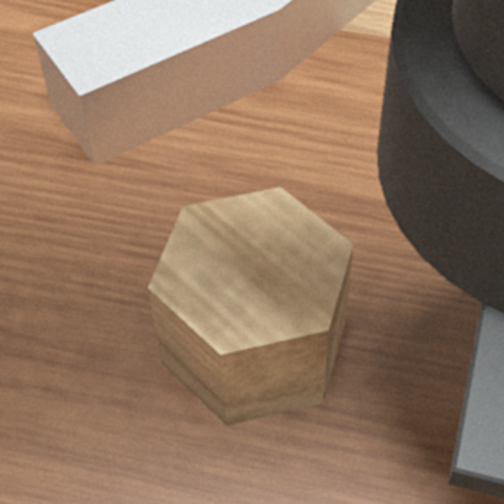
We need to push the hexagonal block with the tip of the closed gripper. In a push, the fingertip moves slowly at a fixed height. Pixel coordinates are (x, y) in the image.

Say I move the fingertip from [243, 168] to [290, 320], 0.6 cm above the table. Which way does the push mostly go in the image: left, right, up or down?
down

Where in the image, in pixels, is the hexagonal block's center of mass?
[253, 306]

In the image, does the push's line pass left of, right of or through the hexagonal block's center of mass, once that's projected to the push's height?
Right of it

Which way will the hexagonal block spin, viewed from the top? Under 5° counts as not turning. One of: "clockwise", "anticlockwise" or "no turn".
clockwise
